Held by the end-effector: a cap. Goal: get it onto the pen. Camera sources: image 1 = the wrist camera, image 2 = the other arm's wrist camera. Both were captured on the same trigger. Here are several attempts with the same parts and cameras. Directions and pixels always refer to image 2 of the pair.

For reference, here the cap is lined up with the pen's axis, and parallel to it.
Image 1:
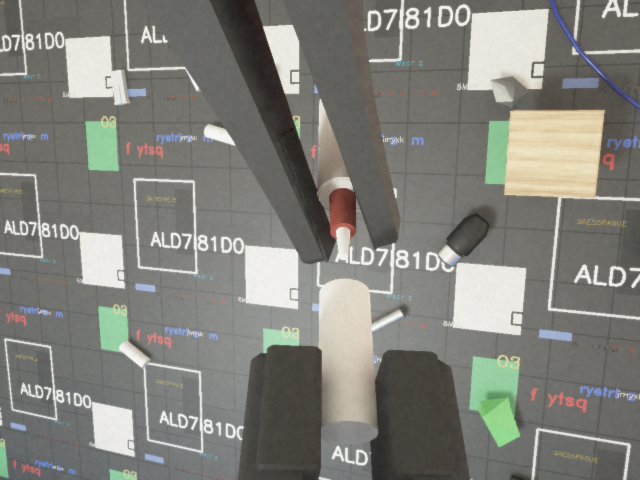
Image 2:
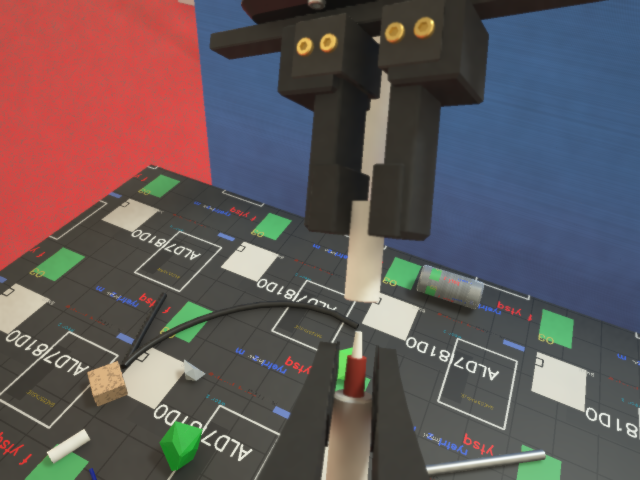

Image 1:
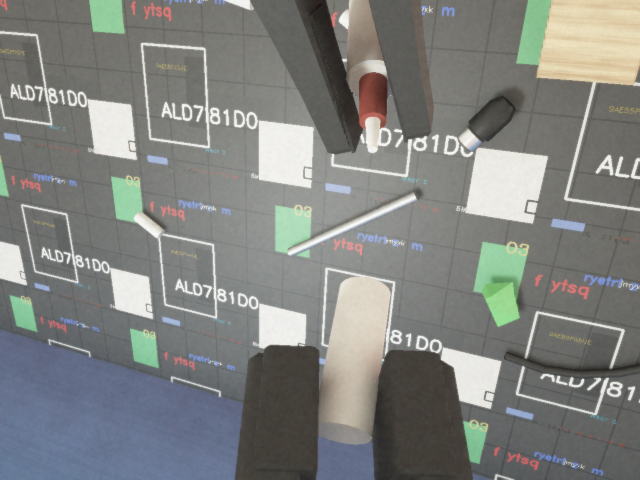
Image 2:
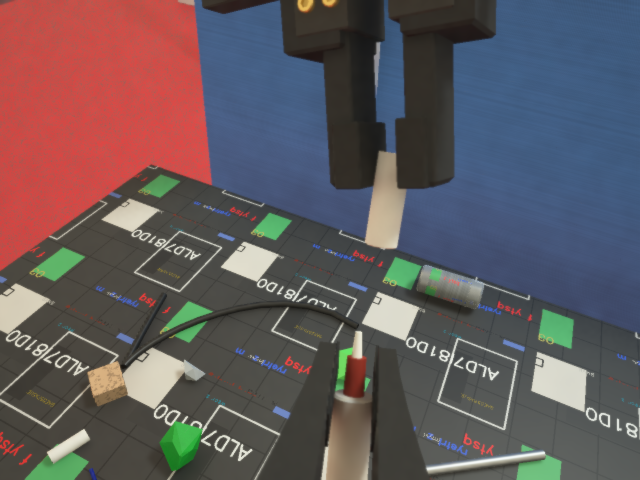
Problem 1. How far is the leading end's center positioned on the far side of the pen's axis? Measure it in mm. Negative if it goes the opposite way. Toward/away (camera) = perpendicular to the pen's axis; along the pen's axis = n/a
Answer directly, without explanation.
+10.8
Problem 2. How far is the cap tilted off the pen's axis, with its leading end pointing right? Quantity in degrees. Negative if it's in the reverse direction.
-4

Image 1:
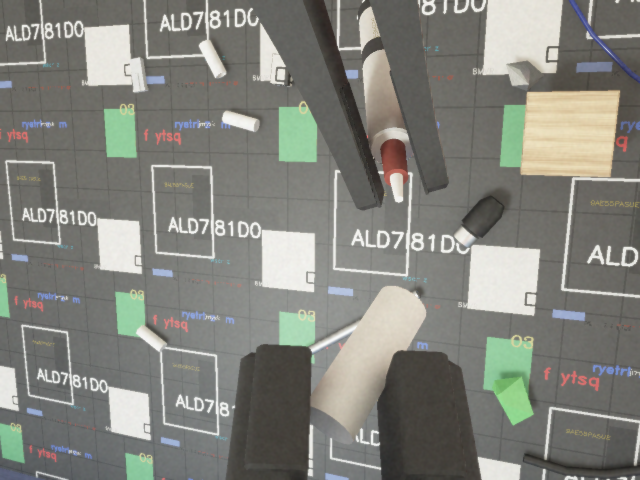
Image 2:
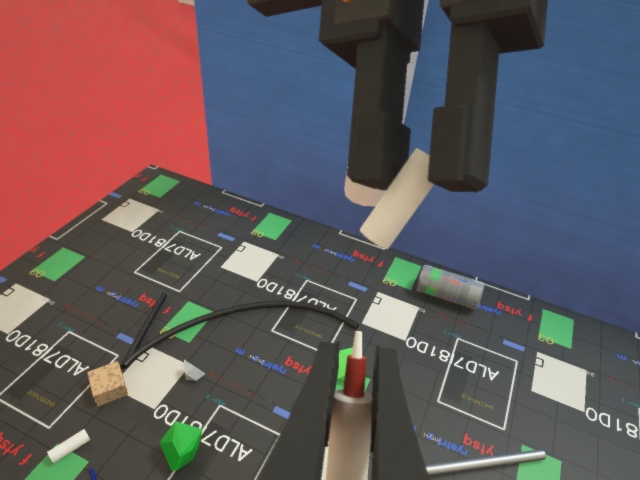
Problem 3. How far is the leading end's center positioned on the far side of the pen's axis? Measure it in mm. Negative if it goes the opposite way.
+1.4
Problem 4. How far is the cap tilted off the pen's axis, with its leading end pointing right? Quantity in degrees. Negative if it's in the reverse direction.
-30

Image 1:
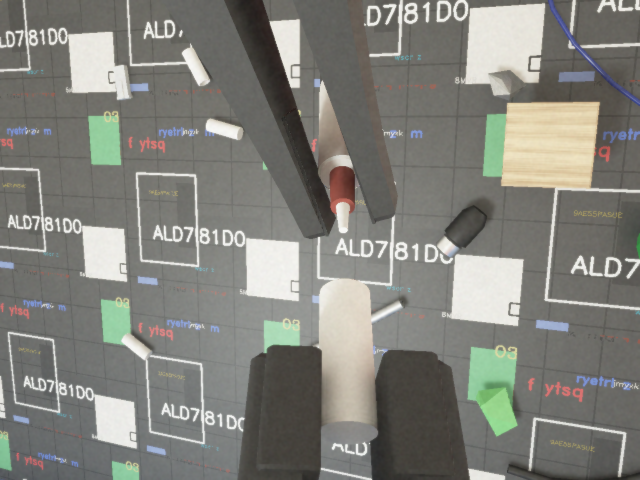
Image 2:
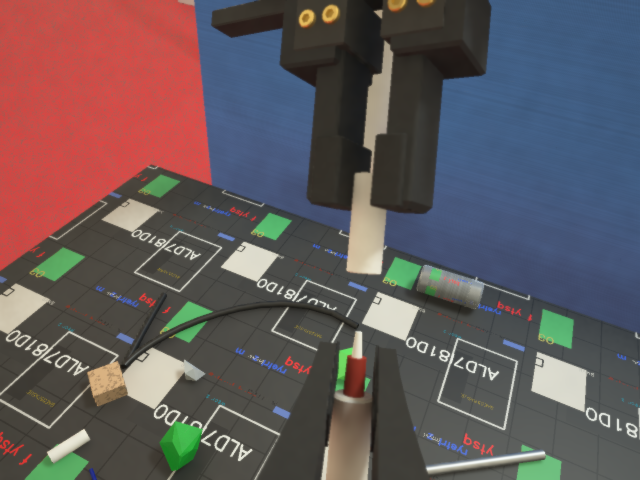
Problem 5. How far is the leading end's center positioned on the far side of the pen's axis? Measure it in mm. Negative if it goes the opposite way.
-0.2
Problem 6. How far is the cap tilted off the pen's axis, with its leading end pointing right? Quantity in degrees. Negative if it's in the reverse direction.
0

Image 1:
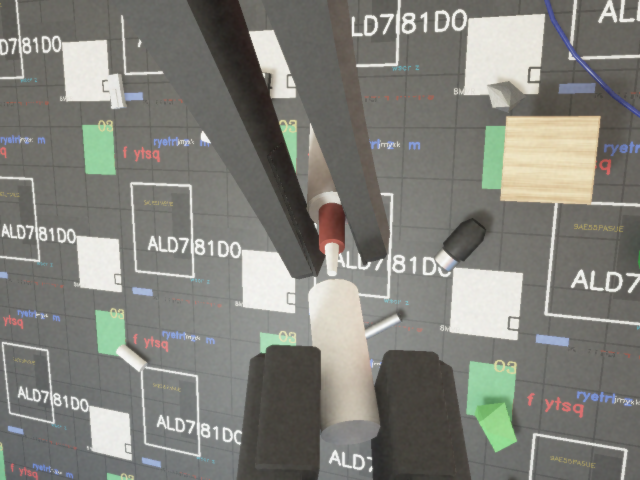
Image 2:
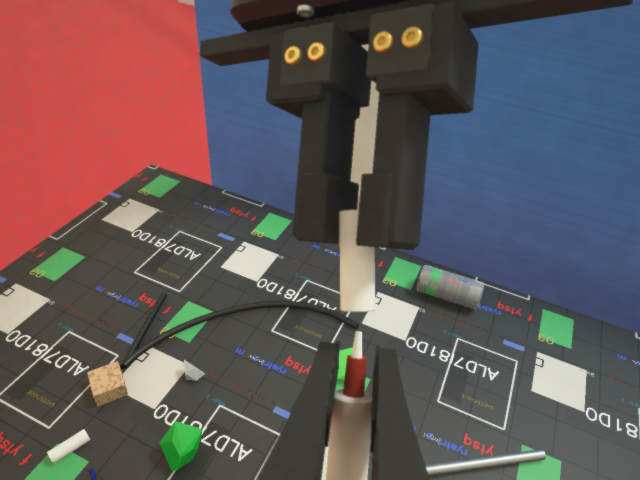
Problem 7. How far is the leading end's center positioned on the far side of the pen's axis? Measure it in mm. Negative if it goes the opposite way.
-1.6
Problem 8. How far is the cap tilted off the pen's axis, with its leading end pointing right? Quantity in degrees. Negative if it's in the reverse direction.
+6

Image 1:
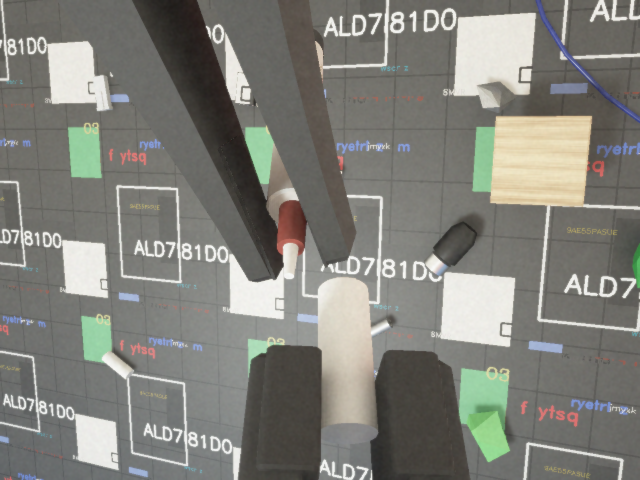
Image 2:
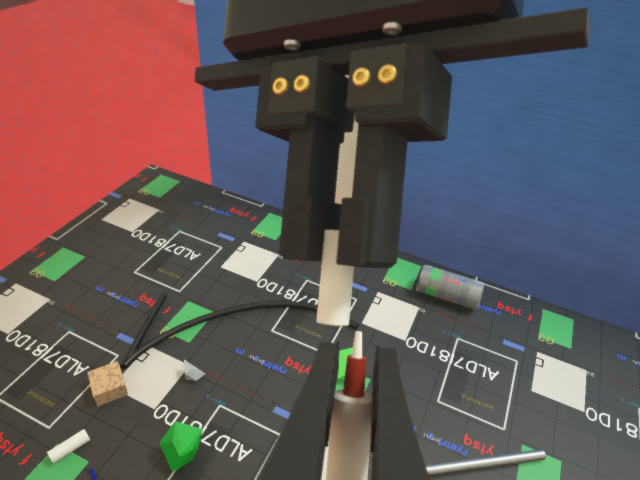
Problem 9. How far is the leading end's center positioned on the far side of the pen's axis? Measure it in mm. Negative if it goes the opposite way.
+8.2
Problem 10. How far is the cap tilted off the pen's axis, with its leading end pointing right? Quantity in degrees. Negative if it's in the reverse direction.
0
